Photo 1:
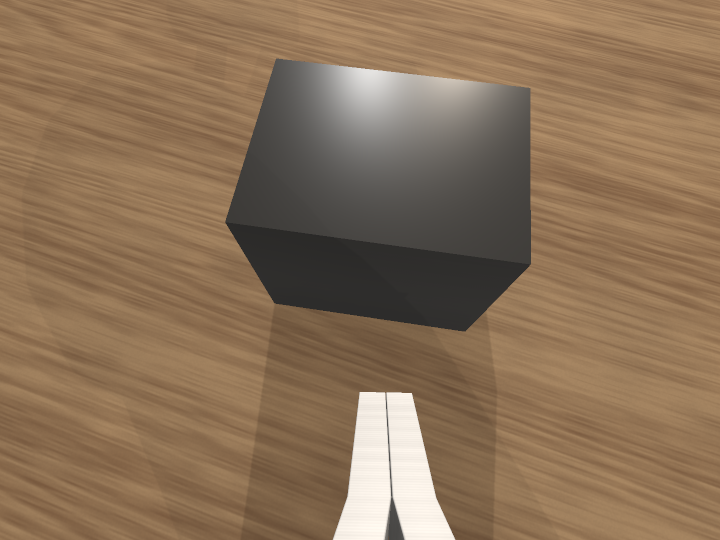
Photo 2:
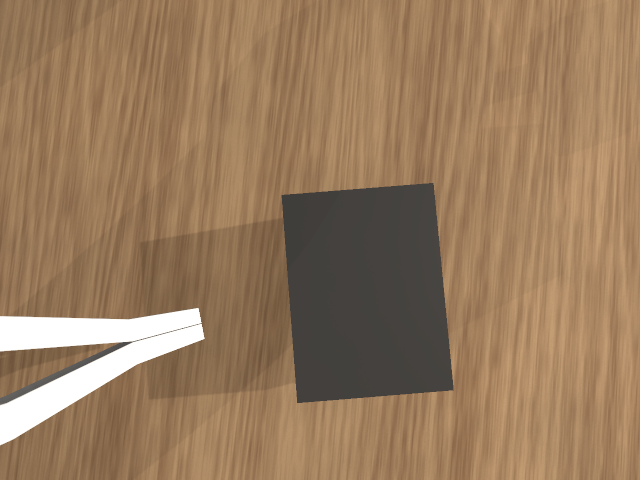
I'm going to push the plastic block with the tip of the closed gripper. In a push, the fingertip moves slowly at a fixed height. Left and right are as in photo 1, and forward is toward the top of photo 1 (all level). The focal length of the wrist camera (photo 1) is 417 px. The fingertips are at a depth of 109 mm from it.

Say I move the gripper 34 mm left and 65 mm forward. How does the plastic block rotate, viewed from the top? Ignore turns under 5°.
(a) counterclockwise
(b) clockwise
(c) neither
b

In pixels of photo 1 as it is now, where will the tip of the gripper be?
[272, 199]

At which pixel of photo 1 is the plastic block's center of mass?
[382, 212]
